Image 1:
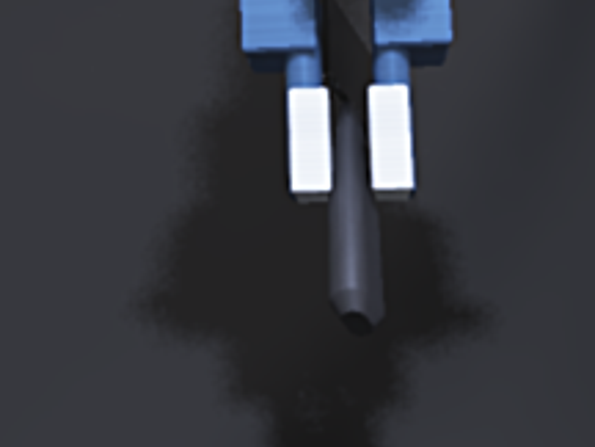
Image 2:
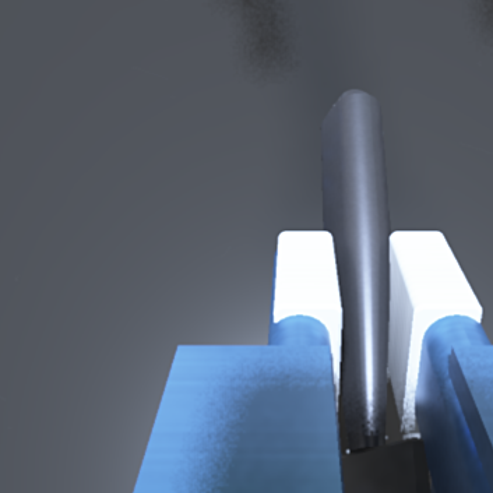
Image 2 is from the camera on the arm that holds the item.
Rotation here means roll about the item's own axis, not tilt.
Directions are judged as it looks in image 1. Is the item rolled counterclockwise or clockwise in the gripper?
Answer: counterclockwise
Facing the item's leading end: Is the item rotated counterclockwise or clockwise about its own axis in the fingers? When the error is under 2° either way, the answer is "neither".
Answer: counterclockwise
